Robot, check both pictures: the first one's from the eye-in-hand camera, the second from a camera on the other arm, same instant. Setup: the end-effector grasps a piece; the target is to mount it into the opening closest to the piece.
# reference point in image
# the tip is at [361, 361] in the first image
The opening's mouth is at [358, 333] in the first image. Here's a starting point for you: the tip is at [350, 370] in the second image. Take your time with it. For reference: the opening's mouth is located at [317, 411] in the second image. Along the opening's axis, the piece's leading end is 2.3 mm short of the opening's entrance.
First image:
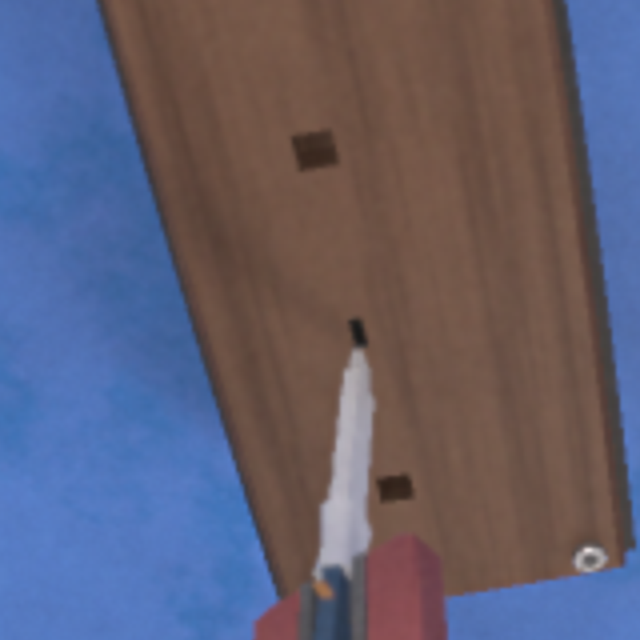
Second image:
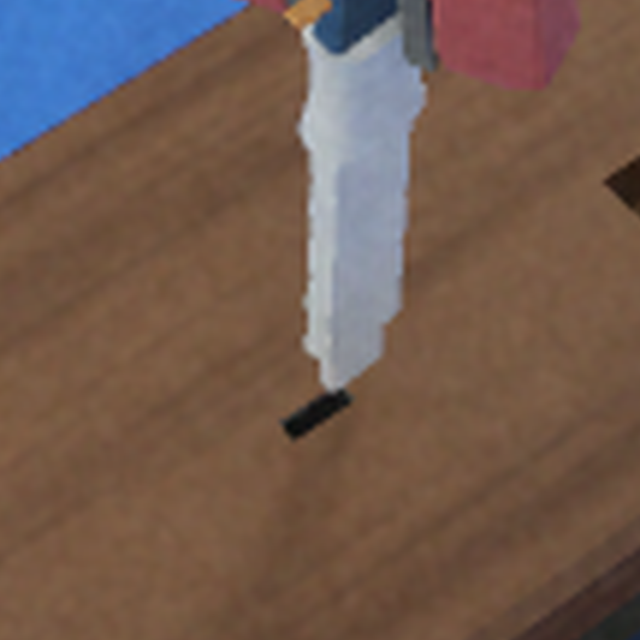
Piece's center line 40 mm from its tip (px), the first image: [338, 599]
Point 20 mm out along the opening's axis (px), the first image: [361, 430]
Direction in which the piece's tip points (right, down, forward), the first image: [0.08, -0.45, 0.89]
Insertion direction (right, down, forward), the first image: [0.00, -0.37, 0.93]
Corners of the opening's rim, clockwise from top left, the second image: [282, 423], [338, 385], [351, 400], [295, 438]
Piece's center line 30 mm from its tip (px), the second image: [363, 94]
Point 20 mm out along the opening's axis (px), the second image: [285, 228]
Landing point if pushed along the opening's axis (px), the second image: [353, 390]
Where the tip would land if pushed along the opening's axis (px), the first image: [361, 350]
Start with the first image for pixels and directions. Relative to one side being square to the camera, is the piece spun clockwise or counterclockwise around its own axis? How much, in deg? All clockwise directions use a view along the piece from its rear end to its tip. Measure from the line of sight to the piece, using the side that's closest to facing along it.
Can't tell exactly from this view: somewhere between 12.0° counterclockwise and 48.0° counterclockwise. A closer look or another angle would help.
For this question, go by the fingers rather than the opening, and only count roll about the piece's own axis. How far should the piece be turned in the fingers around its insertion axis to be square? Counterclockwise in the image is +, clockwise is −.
20.4°
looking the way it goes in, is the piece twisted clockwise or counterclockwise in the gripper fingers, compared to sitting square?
clockwise
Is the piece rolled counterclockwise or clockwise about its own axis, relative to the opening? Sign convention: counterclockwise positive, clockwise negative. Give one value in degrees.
7.1
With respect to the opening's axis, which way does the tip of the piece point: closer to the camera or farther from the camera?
Closer
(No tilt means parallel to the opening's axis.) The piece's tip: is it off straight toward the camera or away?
Toward, by 4.9°.
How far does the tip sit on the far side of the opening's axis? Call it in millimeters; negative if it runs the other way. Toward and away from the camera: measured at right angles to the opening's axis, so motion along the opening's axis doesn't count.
2.8
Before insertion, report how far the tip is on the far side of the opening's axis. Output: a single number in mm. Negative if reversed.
2.8
